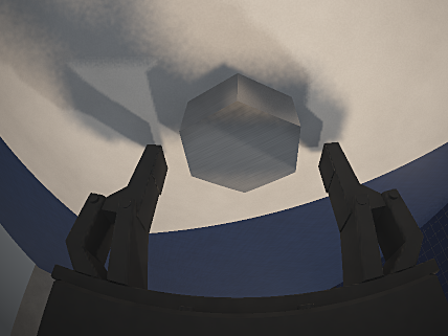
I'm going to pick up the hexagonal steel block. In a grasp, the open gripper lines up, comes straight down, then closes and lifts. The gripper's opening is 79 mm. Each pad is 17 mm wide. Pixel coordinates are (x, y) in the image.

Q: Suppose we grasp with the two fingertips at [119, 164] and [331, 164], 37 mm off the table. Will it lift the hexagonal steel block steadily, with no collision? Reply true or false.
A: false
